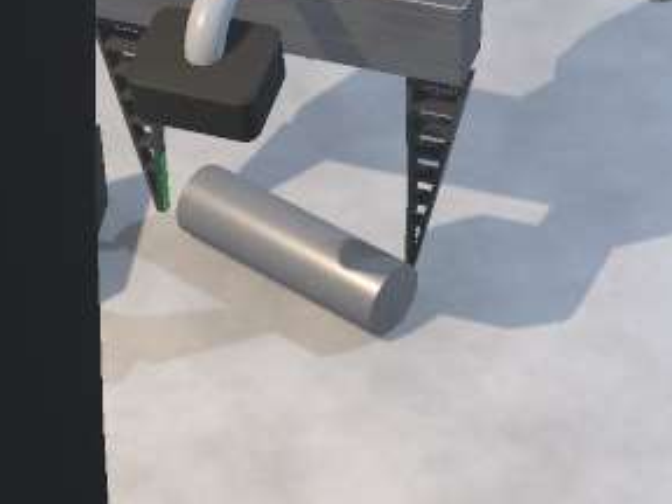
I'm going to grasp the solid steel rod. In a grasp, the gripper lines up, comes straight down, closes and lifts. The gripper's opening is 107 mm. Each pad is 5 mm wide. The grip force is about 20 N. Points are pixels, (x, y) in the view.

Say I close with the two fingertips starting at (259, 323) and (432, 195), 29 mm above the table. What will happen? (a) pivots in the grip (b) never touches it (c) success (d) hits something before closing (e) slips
e
